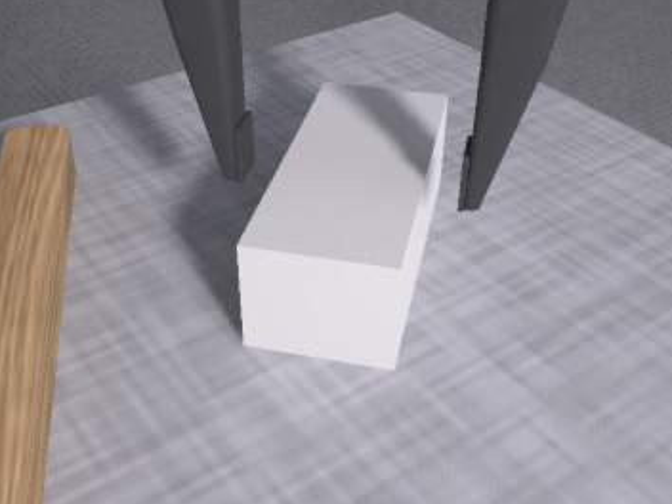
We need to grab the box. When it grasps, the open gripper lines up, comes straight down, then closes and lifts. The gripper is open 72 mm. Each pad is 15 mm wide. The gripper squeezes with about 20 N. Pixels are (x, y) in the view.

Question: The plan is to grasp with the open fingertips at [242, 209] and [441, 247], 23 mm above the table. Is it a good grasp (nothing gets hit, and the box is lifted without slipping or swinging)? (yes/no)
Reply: yes
